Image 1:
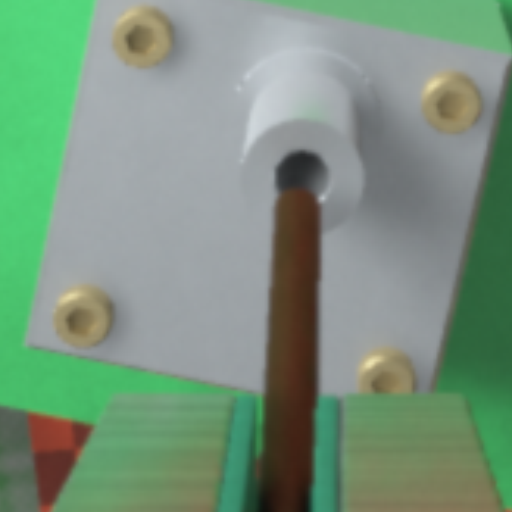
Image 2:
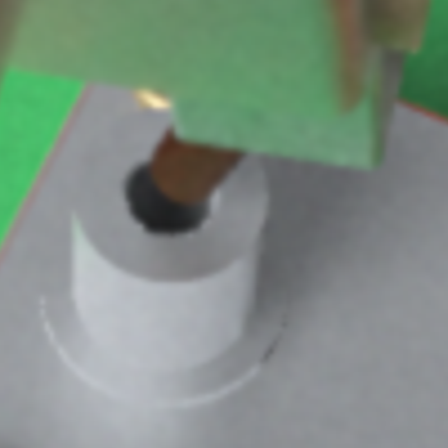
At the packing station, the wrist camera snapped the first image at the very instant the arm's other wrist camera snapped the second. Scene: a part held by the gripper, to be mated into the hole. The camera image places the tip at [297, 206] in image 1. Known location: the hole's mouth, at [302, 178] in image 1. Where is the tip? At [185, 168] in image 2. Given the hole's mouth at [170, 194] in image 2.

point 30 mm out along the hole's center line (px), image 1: [288, 370]
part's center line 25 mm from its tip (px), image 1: [288, 460]
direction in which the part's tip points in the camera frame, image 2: [-0.33, 0.19, 0.93]
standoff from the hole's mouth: 3.8 mm
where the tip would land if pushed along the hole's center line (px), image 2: [183, 201]
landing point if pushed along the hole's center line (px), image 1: [299, 187]
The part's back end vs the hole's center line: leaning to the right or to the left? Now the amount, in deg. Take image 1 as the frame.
right, 2°
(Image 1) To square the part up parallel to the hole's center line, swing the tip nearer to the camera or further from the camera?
further
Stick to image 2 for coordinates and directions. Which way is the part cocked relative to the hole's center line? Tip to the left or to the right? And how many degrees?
Hard to tell from this view: somewhere between 25° left and 5° right. I'd look again from closer, or from another side.
